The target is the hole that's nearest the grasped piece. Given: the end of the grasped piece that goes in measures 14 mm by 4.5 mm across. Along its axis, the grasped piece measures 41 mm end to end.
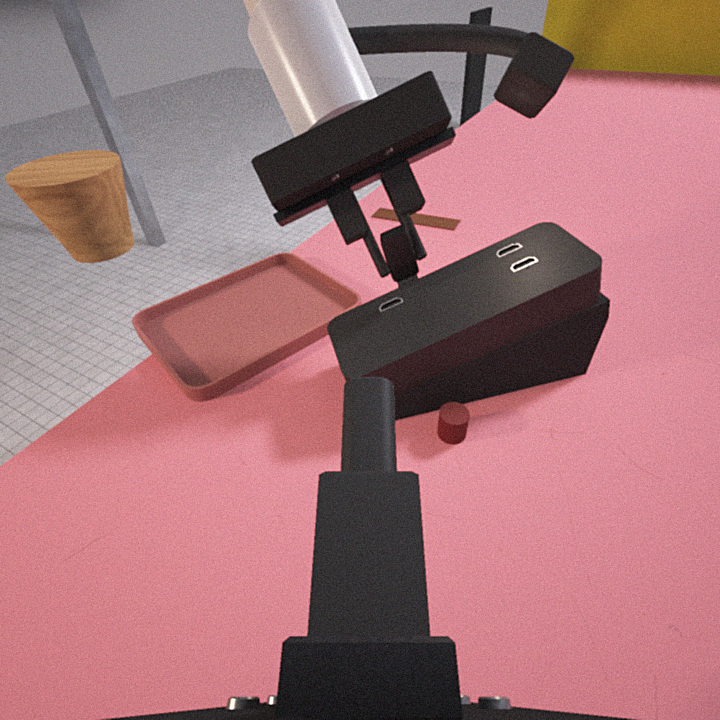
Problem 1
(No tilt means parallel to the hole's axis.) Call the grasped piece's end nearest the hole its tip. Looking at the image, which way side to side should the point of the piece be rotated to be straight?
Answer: Right

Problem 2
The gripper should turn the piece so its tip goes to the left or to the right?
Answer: So the tip goes to the right.

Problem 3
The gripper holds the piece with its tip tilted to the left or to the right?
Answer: The tip is tilted to the left.

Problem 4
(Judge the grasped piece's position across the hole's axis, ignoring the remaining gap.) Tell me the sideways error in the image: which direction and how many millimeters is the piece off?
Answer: Right, 15.4 mm

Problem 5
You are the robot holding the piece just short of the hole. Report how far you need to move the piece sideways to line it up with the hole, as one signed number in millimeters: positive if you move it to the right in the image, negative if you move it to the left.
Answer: -15.4 mm

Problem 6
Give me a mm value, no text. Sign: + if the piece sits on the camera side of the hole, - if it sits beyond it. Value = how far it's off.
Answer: -4.5
